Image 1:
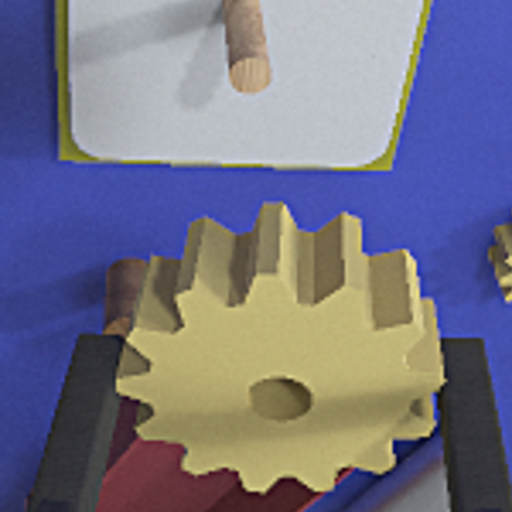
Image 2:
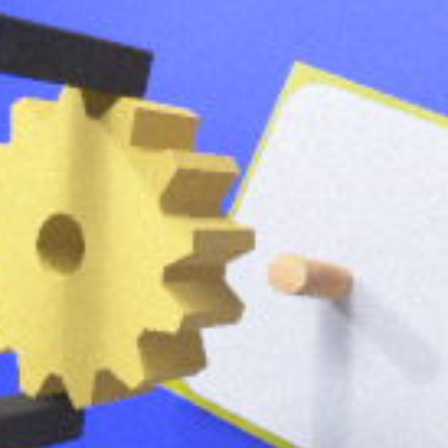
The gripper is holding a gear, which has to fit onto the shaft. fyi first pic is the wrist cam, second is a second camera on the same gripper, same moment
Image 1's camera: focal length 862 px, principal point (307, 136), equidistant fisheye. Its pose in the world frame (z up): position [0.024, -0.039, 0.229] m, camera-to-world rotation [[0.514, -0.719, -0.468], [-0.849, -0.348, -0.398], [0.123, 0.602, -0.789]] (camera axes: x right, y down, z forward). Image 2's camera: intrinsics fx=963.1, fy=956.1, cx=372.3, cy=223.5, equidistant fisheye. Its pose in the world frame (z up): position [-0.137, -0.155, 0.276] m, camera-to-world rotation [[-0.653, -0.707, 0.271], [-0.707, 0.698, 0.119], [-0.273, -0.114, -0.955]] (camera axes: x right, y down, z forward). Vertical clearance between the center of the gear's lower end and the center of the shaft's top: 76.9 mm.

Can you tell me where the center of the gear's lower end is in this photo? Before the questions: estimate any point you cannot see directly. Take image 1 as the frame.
(283, 324)
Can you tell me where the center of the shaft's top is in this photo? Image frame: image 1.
(250, 76)
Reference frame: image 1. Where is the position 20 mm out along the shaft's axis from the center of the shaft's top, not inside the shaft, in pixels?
(256, 126)
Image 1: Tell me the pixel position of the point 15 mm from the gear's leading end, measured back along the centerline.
(280, 389)
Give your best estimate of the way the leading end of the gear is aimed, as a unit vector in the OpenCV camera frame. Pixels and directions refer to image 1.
[0.02, -0.52, 0.86]
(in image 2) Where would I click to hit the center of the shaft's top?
(286, 274)
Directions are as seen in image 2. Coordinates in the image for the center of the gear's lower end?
(127, 244)
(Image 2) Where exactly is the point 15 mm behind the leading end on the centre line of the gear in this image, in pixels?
(68, 245)
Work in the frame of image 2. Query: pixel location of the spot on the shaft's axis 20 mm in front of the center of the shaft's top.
(255, 268)
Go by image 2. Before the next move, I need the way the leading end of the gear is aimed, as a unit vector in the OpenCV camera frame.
[0.41, 0.01, 0.91]
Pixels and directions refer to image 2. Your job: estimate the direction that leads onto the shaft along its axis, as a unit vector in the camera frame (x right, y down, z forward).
[0.27, 0.11, 0.96]
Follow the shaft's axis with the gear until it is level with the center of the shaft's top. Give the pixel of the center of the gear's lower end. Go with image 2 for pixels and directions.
(287, 274)
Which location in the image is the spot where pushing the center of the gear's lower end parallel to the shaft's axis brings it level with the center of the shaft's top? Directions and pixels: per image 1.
(250, 76)
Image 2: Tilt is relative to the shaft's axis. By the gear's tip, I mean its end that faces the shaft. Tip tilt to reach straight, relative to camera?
7° away from the camera.
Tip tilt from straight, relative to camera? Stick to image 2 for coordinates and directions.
7° toward the camera.
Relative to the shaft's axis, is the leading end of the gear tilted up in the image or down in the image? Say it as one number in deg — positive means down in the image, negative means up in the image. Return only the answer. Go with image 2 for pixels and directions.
-7
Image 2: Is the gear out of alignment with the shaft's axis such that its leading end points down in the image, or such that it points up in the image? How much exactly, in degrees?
Up, 7°
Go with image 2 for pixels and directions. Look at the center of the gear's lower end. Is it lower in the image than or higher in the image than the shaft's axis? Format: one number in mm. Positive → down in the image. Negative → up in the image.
0
